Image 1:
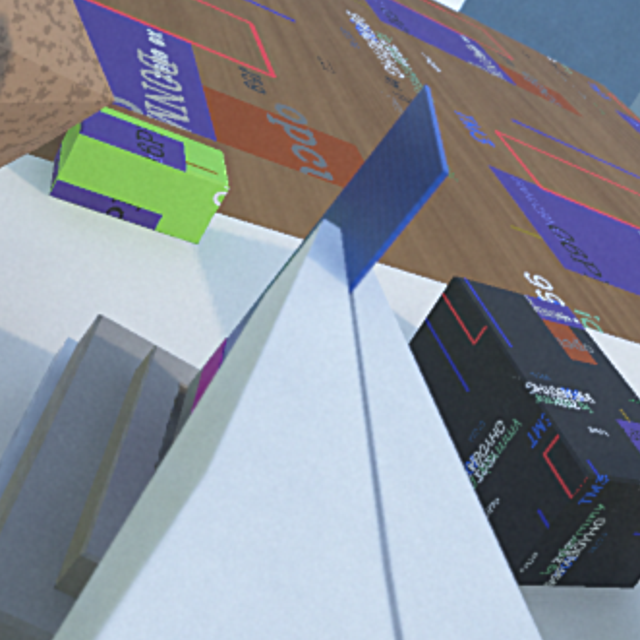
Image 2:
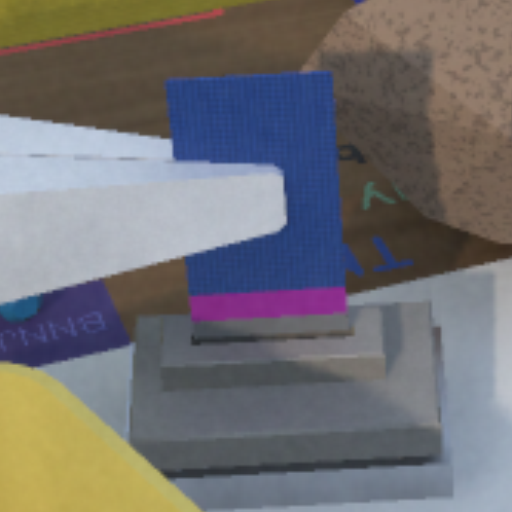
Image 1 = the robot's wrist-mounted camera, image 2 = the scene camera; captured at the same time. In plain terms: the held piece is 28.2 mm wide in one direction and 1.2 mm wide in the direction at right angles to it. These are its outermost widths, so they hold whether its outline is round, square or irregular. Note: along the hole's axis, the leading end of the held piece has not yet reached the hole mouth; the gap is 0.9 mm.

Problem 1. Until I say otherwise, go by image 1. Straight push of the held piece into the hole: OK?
Yes. It's lined up and straight, so push it straight in.
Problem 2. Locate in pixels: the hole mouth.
(170, 455)
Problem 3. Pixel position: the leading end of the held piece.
(174, 452)
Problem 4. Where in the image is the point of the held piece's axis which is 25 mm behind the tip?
(280, 318)
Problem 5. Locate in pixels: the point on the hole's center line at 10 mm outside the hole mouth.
(211, 403)
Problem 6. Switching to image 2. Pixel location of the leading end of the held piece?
(271, 332)
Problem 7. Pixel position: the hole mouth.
(272, 335)
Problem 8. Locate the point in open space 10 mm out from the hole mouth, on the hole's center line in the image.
(268, 293)
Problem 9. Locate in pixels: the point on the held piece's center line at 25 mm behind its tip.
(261, 224)
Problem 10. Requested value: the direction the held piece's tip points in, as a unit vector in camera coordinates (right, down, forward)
[0.02, 0.79, 0.61]
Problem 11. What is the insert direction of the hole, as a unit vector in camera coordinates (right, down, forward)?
[0.01, 0.79, 0.61]
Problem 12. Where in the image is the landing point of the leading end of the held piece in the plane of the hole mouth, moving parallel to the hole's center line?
(271, 335)
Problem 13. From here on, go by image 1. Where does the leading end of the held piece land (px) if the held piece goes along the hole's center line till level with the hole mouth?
(170, 456)
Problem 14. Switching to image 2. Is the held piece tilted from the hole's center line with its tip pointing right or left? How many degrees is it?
0°
